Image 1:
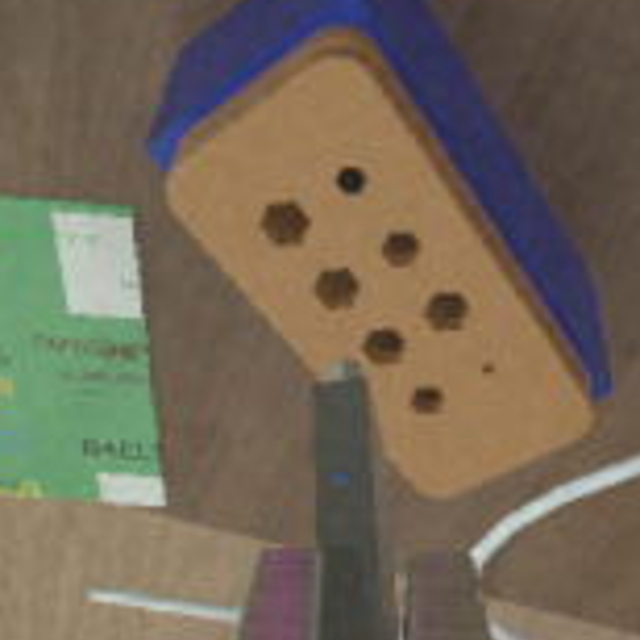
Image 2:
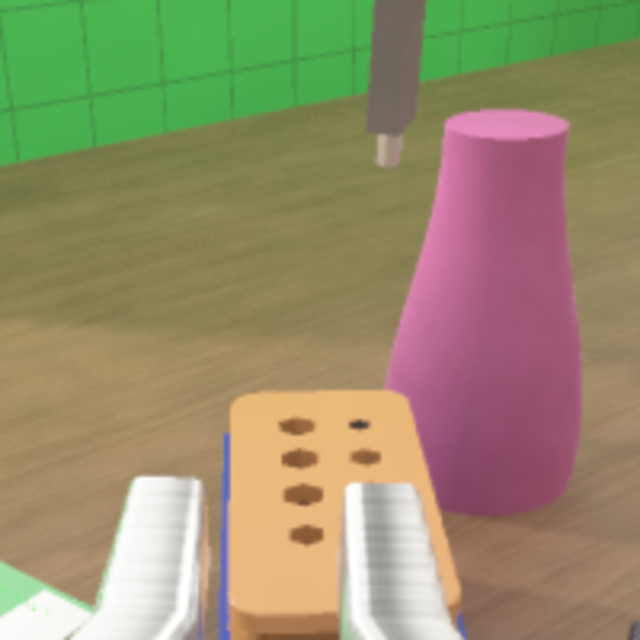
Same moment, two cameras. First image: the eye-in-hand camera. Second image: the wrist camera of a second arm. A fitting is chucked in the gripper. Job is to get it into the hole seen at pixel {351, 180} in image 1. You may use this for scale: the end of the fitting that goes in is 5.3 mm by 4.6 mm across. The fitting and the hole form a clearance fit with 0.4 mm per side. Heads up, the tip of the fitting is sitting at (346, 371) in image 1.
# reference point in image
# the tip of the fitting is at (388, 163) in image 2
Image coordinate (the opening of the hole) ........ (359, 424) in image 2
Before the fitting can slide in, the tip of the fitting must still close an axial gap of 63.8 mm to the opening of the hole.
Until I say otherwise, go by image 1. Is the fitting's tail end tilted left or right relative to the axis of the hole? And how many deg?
5.6° right
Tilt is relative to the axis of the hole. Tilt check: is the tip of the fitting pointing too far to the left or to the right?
left
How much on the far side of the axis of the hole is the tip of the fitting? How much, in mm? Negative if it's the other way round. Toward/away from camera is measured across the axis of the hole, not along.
-5.4
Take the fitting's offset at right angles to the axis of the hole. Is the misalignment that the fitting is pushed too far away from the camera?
No
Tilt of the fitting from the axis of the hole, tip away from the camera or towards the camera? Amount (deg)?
4.2° towards
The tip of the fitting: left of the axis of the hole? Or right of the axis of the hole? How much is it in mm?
2.0 mm right
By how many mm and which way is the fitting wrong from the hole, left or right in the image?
2.0 mm right
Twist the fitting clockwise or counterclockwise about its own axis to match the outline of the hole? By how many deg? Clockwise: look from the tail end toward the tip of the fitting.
Can't tell exactly from this view: probably between 18.0° counterclockwise and 54.0° counterclockwise. A closer look or another angle would help.
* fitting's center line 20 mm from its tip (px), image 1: (352, 475)
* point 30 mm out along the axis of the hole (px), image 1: (342, 270)
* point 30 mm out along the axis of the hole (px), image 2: (362, 311)
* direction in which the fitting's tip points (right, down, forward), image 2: [0.00, 0.77, 0.63]
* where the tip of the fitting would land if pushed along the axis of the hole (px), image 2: (378, 419)
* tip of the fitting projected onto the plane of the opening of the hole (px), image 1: (364, 153)
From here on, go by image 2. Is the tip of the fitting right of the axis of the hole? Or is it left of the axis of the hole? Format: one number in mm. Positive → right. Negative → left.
+4.8
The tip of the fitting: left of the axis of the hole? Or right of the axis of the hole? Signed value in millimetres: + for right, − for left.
+4.8
